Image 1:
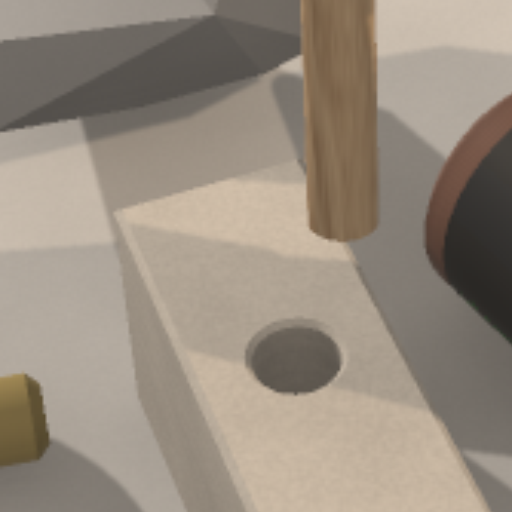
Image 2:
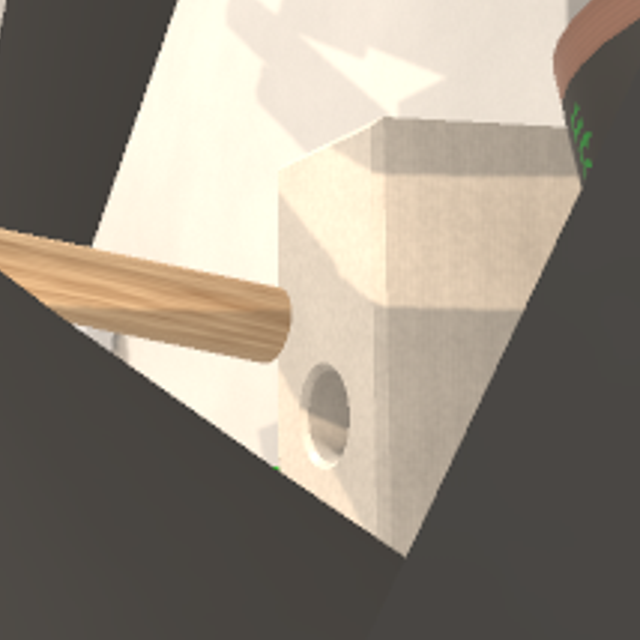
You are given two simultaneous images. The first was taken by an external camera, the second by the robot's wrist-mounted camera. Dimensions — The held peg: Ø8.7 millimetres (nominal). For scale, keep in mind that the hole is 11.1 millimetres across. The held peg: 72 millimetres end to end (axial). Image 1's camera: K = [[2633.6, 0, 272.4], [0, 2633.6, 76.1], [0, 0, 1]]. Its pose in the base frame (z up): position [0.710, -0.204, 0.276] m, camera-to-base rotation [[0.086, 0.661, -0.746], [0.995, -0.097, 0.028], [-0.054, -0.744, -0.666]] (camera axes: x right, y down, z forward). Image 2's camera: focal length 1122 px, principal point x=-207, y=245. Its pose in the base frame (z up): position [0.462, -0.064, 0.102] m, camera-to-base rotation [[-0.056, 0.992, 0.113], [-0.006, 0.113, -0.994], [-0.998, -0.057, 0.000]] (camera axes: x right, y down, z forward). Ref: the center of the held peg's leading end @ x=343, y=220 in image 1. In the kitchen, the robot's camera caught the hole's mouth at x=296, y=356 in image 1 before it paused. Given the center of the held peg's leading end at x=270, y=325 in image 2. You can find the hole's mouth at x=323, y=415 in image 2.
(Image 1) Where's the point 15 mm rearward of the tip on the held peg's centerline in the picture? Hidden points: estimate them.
x=340, y=118
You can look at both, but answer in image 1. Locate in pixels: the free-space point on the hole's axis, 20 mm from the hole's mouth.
x=288, y=240
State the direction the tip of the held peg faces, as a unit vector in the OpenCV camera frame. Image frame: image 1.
[0.03, 0.84, 0.54]
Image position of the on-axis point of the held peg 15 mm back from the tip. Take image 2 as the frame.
x=141, y=298
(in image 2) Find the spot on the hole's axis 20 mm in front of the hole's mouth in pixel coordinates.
x=156, y=406
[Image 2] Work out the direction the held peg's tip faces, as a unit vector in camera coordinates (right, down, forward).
[0.98, 0.20, 0.05]
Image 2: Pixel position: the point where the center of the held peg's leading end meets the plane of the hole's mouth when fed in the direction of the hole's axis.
x=365, y=330
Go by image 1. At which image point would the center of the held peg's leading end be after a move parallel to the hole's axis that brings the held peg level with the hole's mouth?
x=346, y=280
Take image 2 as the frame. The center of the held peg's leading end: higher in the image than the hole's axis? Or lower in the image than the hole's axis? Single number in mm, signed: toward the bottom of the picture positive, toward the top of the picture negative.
-10.1
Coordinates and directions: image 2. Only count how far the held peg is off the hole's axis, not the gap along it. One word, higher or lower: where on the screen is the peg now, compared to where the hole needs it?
higher
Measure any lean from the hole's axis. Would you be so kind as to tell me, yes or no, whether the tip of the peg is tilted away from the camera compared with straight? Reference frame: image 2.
Yes
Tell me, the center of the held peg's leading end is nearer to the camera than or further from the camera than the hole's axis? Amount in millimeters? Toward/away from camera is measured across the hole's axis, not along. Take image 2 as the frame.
9.6 mm nearer
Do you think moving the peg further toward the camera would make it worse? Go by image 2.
Yes
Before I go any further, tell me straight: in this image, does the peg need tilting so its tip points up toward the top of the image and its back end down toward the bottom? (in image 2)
Yes
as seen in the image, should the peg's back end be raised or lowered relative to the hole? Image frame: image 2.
it should be lowered.
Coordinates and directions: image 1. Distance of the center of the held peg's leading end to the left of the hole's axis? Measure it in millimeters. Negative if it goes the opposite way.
-6.7
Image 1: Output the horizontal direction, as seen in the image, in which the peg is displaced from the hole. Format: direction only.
right
